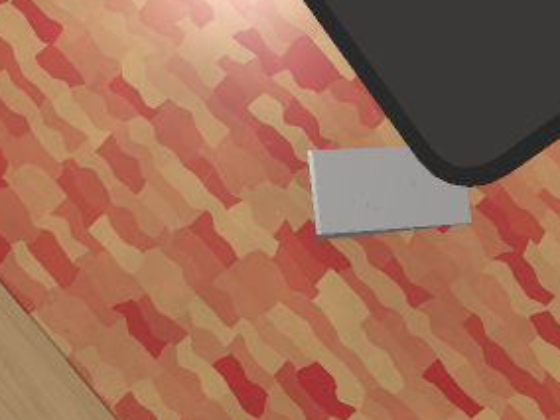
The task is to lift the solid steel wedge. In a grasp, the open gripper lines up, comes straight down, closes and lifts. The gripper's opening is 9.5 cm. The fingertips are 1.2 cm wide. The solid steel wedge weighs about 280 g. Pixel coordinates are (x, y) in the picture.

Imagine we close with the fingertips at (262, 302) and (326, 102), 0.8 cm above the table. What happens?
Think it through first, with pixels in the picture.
Way in: clear.
The fingers overlap it by 1.6 cm from their tips.
They meet a corner or a slope.
That's too steep for friction to hold.
Answer: It slips out as the fingers close.
